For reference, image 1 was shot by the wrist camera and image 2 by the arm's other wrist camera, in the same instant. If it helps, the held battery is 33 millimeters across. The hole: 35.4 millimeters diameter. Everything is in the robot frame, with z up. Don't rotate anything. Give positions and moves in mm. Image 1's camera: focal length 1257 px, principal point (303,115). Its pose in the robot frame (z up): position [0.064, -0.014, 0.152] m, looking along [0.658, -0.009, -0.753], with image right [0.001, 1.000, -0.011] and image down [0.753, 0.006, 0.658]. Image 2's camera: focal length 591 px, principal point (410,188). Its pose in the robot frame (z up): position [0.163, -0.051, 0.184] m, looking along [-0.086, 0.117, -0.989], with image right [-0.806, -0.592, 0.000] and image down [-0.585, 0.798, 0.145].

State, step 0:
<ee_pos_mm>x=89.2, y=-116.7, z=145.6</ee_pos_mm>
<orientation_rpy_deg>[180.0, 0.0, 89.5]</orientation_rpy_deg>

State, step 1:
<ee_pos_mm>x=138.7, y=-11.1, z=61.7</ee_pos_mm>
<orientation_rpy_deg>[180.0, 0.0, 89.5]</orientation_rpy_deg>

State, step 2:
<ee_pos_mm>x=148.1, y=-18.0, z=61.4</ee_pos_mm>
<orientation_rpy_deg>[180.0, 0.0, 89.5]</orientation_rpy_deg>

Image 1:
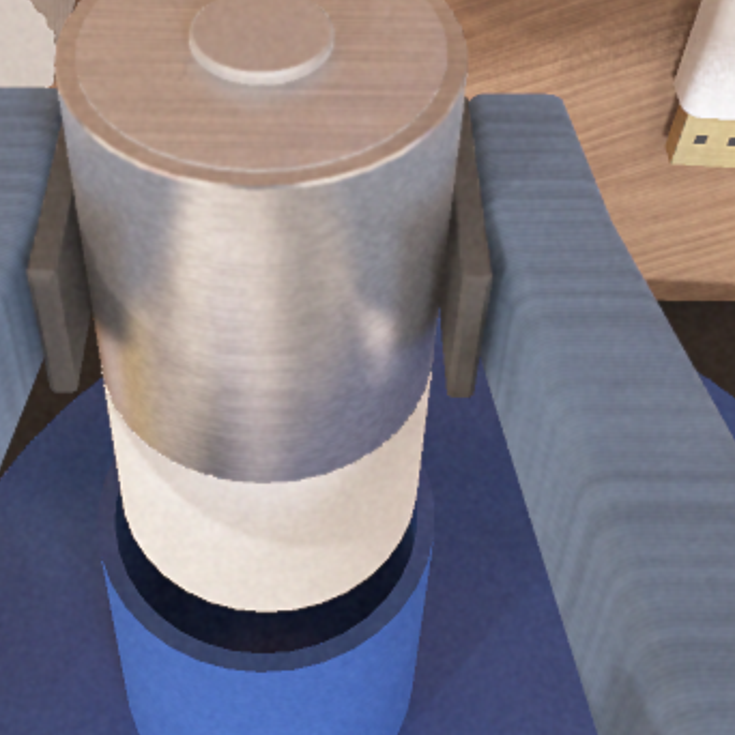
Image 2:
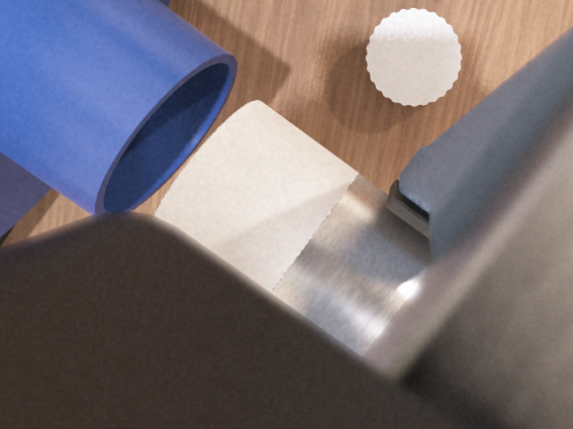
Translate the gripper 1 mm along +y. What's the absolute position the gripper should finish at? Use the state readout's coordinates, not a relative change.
x=148.1, y=-17.0, z=61.4
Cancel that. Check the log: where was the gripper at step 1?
x=138.7, y=-11.1, z=61.7
